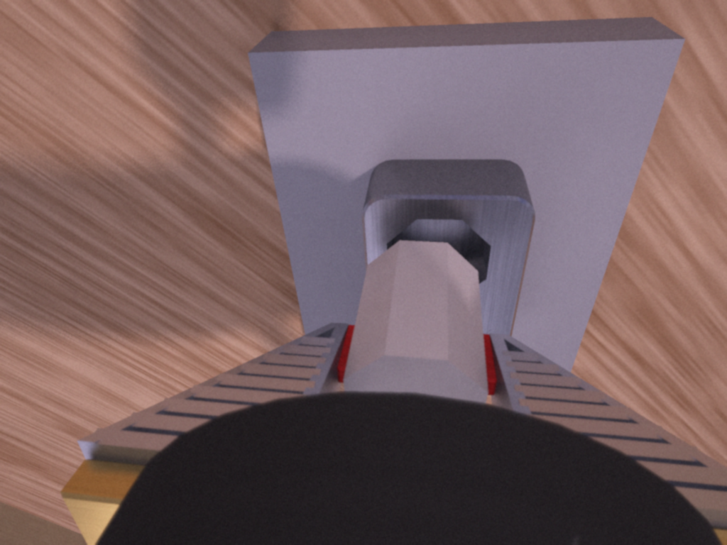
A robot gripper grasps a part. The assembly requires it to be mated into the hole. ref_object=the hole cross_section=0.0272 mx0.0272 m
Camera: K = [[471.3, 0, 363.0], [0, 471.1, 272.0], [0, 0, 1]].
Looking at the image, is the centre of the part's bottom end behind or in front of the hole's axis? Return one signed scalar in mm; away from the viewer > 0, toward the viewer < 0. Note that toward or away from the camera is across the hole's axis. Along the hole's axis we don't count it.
-1.0
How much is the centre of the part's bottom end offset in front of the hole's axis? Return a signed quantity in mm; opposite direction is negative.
1.0
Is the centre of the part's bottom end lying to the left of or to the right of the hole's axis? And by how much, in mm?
left, 4.1 mm
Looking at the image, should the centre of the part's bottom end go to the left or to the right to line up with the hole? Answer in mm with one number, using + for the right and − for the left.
4.1
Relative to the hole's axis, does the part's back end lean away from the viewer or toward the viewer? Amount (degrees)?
toward, 1.3°
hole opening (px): (437, 261)
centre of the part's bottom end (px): (421, 285)
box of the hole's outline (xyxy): [386, 219, 490, 299]
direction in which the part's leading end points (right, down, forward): [0.14, -0.62, 0.77]
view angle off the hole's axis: 38.3°
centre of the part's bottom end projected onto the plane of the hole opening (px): (422, 258)
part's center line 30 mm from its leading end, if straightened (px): (416, 381)
